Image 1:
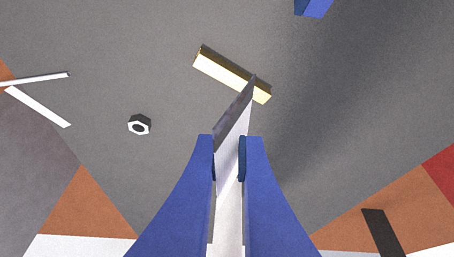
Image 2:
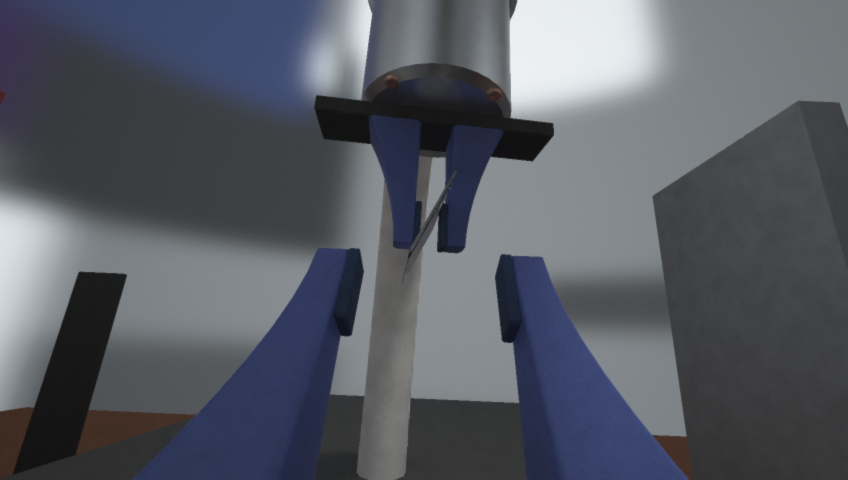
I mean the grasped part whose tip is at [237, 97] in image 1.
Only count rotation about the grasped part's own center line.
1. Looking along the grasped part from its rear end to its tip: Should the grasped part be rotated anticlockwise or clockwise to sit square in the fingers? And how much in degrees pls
25° clockwise
